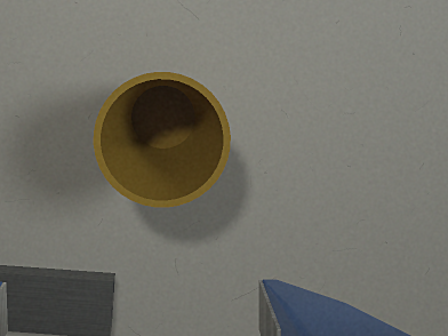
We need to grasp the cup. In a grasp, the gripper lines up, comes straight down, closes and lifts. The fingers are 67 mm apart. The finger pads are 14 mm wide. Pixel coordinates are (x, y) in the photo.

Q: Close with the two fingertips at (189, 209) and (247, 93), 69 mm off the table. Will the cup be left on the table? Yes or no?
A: Yes
